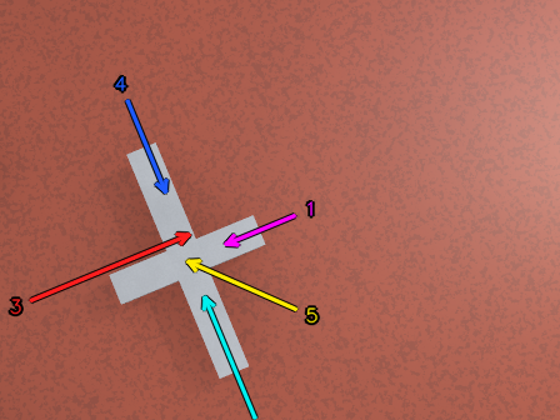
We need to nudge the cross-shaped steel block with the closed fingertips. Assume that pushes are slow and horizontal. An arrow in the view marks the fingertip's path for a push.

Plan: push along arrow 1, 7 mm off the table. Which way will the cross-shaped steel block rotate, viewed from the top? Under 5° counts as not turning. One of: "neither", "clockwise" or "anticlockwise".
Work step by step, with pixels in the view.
The push goes from (294, 215) to (226, 244).
In the view, it goes mostly left.
The center of mass is at (187, 260).
The push's line passes through the center of mass.
Pushing left, through the center of mass, slides it with almost no turn.
Answer: neither
